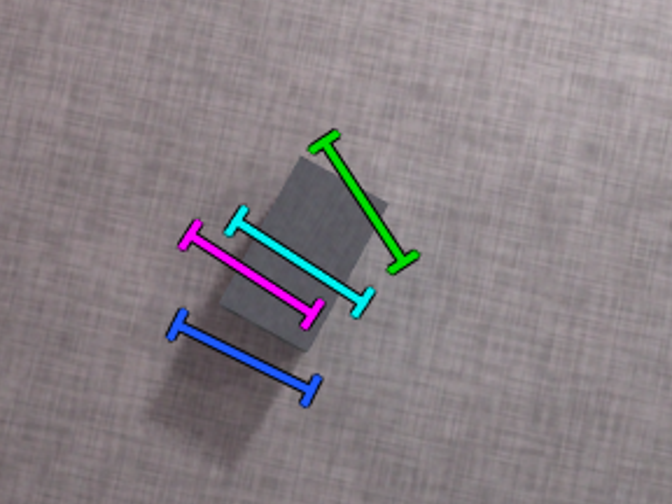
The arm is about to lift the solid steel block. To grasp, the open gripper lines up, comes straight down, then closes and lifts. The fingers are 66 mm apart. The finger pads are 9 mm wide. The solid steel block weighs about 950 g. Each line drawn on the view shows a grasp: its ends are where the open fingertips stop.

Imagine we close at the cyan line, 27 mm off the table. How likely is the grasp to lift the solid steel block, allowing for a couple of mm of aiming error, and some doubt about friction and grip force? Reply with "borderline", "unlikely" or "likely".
likely
